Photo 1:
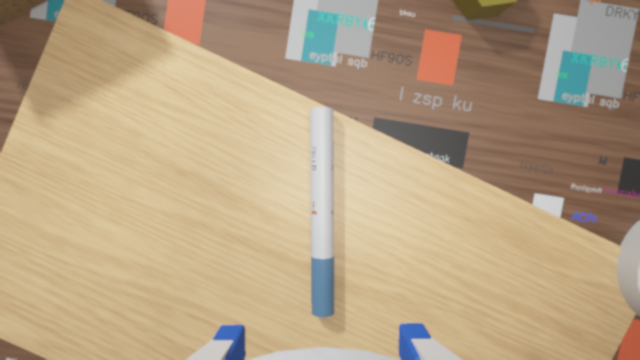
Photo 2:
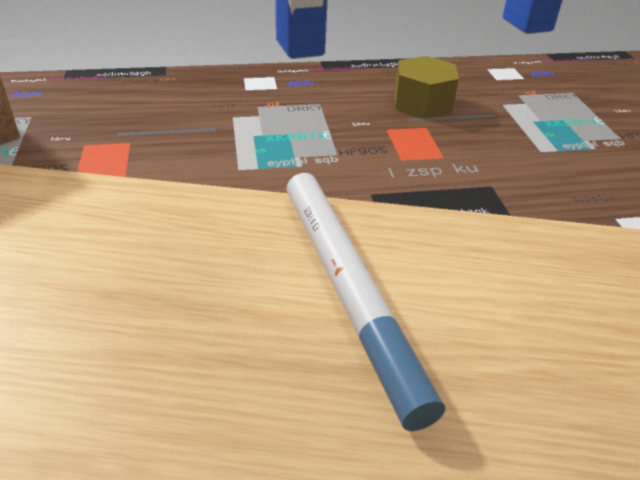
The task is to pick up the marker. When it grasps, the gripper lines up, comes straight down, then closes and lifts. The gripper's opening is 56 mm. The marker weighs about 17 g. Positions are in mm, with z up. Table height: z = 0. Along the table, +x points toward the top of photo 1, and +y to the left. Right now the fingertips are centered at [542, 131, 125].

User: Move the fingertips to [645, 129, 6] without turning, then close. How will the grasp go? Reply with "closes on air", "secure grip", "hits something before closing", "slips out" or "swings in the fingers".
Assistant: secure grip

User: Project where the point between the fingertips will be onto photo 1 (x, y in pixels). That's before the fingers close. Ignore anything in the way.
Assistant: [323, 105]
